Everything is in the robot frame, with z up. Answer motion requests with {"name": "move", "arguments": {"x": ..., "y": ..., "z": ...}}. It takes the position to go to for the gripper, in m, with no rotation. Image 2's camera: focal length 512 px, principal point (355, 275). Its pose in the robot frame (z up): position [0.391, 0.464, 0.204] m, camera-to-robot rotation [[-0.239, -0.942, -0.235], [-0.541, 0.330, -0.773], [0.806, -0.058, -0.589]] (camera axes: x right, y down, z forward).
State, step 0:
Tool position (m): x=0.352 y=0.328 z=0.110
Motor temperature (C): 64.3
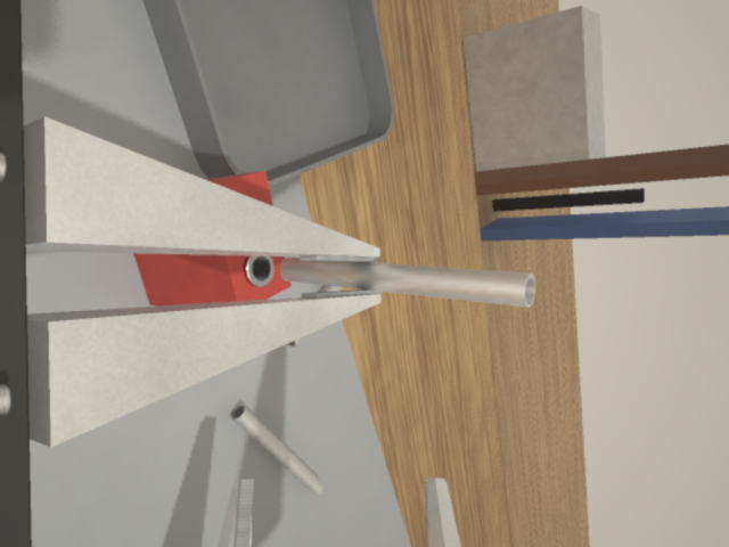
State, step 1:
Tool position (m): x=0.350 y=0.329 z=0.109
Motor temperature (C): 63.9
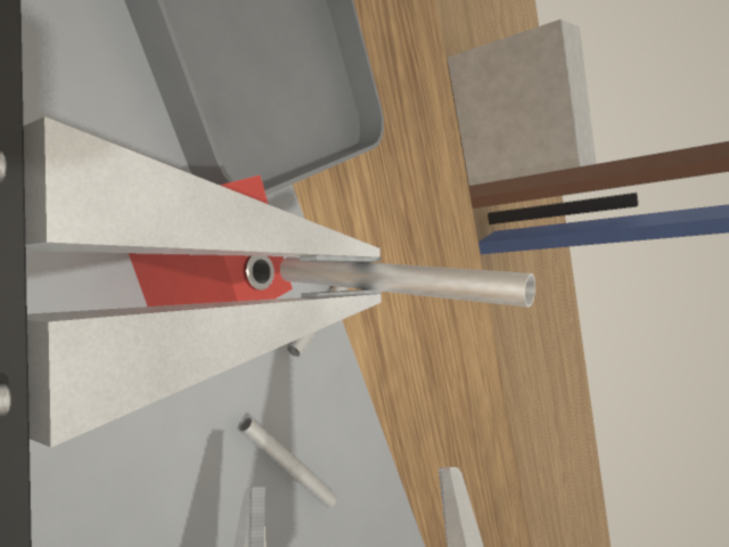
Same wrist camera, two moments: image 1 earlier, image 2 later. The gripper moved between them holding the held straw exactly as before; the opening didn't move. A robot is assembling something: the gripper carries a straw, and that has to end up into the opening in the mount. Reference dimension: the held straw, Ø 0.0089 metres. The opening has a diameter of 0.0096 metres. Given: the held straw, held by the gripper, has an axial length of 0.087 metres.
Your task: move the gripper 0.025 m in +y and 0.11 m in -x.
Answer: {"name": "move", "arguments": {"x": 0.240, "y": 0.354, "z": 0.109}}
